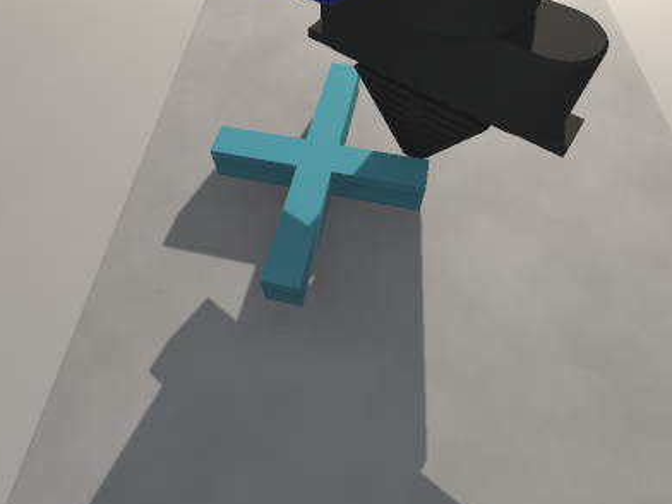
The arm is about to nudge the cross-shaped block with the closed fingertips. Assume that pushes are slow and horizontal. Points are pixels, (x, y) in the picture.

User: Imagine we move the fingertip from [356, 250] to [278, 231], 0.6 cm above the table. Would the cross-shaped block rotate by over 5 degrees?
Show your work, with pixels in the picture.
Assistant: In the picture, it goes mostly left.
The center of mass is at [319, 167]. Projected to the push's height, it's at [319, 172].
The push's line passes below the center of mass.
Pushing left, below the center of mass, turns it clockwise.
Answer: Yes
